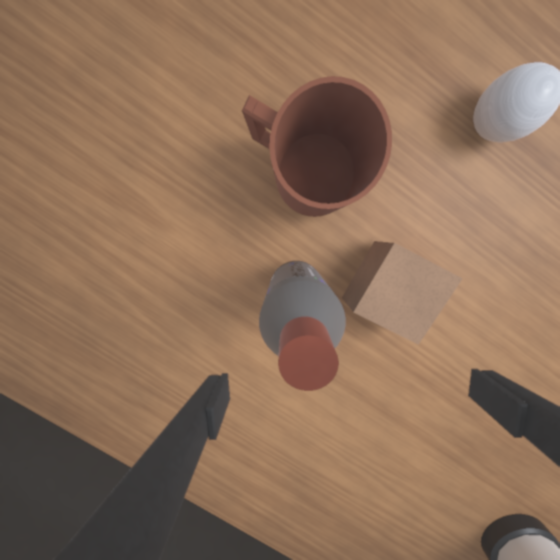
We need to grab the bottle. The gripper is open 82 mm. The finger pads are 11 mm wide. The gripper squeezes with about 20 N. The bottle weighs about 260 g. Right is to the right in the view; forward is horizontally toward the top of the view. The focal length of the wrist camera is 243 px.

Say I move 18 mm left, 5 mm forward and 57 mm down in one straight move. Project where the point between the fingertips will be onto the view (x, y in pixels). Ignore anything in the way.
[291, 314]

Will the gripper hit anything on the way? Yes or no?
No

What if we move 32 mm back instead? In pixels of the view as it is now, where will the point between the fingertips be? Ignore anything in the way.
[342, 460]

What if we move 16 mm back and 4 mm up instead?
[346, 431]

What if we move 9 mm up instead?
[353, 401]
